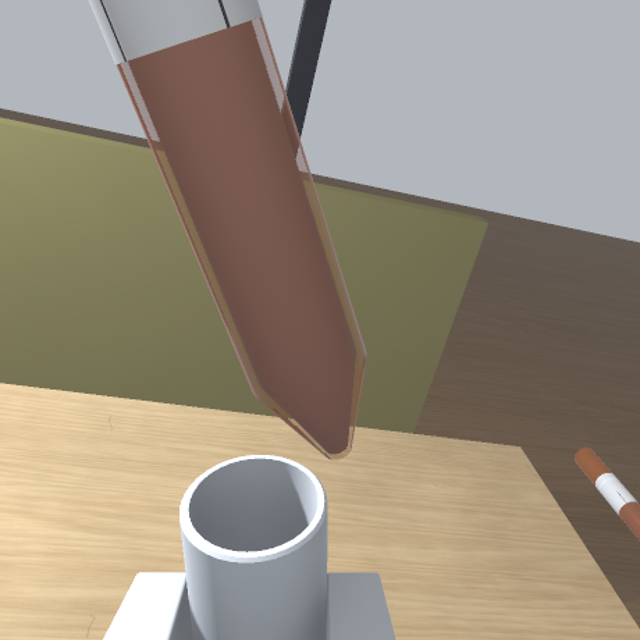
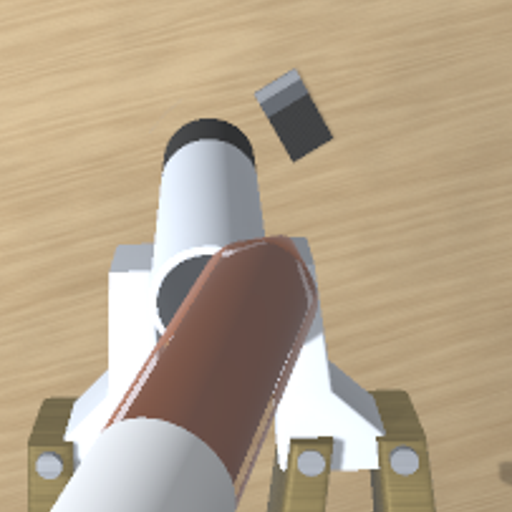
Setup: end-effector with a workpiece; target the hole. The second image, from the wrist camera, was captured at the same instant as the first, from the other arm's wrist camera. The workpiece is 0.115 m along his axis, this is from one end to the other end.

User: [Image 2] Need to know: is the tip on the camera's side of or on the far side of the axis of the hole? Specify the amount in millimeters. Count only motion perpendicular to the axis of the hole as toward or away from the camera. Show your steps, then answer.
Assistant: Image 2: tip at (282, 247), hole at (210, 304)
Image 1: tip at (338, 449), hole at (254, 500)
Let g be the gap along the axis, d the offset away from image 2's camera, and s the offset to the right in image 2
s ≈ 11.5 mm
In image 2 it looks -8.5 mm out along the axis: 0.45 g + 0.89 d - 0.07 s = -8.5
In image 1 it looks 5.7 mm out along the axis: 0.74 g - 0.67 d - 0.08 s = 5.7
Solving: g = 0.8 mm, d = -9.0 mm
So: 9.0 mm to the camera's side
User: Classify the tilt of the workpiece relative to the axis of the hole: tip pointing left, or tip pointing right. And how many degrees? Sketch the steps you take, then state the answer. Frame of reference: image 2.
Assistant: Tip at (282, 247)
50 mm back along its center line: (181, 443)
If it were straight, that would be at (314, 436)
The difference has a component of 133.2 px left
At about 9.29 px/mm, that's 133.2 / 9.29 = 14.3 mm
Its rear end leans asin(14.3 / 50) = 17° that way, so its tip points right
So: 17° right
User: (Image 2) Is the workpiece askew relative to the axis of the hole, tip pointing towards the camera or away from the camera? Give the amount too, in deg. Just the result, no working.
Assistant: 2° towards
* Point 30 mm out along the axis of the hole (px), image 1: (242, 289)
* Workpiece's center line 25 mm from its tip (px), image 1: (284, 301)
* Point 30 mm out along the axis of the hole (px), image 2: (212, 409)
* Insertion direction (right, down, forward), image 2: [0.13, -0.30, 0.95]
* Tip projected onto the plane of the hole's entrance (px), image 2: (282, 245)
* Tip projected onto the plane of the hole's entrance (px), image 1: (338, 454)
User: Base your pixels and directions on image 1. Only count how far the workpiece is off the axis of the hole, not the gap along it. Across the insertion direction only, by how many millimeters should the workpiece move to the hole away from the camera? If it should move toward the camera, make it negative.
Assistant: -8.9 mm
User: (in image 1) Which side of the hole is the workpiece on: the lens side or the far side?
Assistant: the far side
